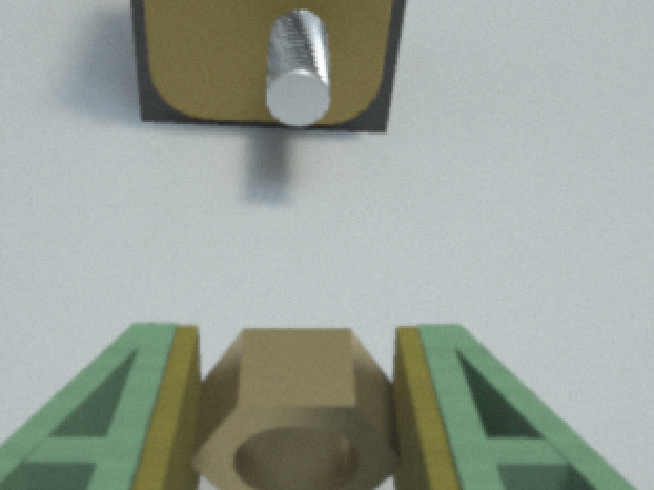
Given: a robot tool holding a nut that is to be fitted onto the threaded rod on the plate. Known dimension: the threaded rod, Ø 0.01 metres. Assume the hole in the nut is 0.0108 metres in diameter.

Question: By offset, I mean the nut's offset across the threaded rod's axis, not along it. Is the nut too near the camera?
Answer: Yes
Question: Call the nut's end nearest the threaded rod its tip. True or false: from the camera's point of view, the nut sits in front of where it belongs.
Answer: True
